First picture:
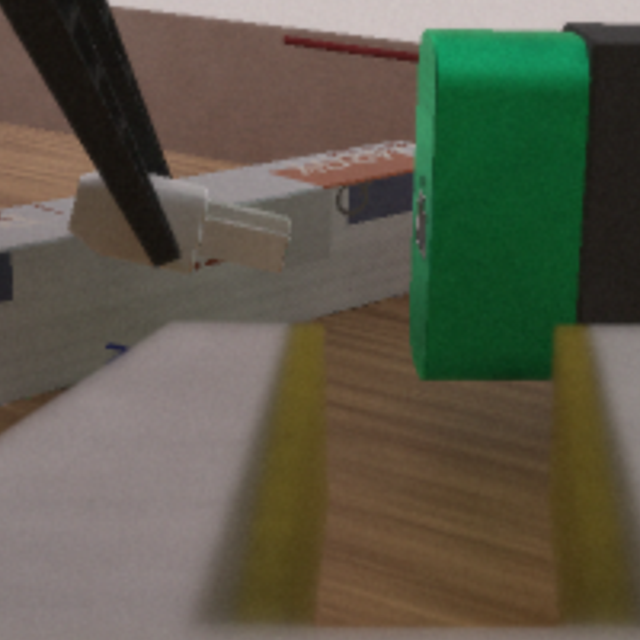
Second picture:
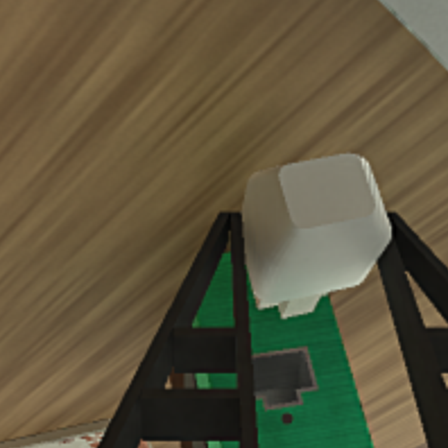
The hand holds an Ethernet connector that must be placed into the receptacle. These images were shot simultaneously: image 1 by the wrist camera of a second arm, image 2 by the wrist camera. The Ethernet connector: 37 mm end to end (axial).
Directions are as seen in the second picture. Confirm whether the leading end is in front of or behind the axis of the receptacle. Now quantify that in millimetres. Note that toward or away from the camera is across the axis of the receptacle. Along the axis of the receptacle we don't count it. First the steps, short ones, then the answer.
The second picture: leading end at [287, 282], receptacle at [276, 373]
The first picture: leading end at [283, 249], receptacle at [421, 228]
Let g be the gap along the axis, d the offset away from the second picture's camera, and s the offset to the right in the second picture
s ≈ -0.8 mm
In the second picture it looks 14.3 mm out along the axis: 0.43 g + 0.9 d + 0.01 s = 14.3
In the first picture it looks 24.4 mm out along the axis: 0.99 g + 0.07 d + 0.1 s = 24.4
Solving: g = 24.4 mm, d = 4.2 mm
=> Behind, 4.2 mm
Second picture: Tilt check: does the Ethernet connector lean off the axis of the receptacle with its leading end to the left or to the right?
Left
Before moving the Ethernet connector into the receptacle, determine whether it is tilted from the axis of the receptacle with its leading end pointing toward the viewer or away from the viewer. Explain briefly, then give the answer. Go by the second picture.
If it were straight, the Ethernet connector would be seen about 31° from end-on
It's seen about 19° from end-on
Its tail end leans 31 - 19 = 12° toward the viewer, so its leading end points away from the viewer
=> Away
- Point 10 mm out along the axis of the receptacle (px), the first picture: [365, 227]
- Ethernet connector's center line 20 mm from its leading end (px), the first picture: [171, 223]
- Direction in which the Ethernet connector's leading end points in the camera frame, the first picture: [0.95, 0.22, 0.21]
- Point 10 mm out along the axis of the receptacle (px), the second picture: [280, 348]
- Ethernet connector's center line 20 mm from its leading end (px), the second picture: [306, 238]
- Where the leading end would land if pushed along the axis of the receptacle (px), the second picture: [275, 351]
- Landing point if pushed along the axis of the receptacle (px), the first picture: [419, 249]
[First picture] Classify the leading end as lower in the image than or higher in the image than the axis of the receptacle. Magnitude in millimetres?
Lower, 3.9 mm
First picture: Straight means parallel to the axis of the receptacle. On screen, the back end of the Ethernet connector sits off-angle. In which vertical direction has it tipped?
Up
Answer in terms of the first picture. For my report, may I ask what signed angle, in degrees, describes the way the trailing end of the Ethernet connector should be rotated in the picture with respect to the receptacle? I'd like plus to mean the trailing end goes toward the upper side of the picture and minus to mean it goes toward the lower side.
-13°
